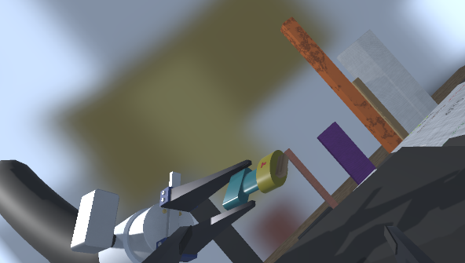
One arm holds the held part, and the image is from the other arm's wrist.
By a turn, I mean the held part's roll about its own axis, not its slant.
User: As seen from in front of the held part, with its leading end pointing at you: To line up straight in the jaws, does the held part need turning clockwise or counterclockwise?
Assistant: counterclockwise

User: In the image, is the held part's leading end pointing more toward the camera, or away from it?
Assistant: toward
